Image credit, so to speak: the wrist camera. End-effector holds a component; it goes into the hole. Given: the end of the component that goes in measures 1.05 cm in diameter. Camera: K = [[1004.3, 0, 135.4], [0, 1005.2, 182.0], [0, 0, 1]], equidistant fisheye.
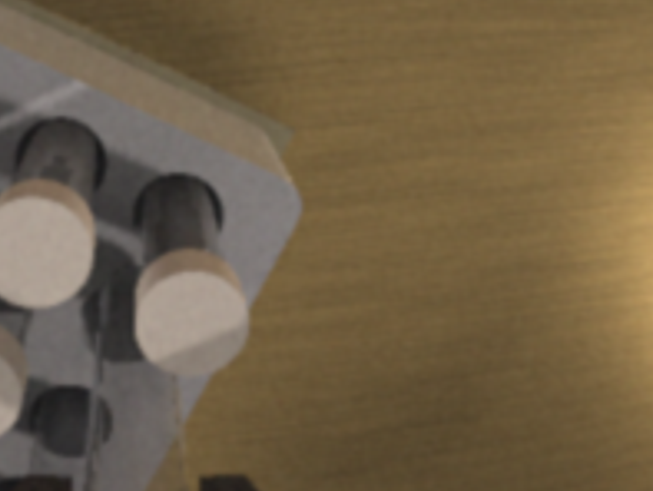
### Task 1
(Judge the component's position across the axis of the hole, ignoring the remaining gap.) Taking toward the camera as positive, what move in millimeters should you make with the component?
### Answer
-6 mm

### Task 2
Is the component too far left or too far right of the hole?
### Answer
right
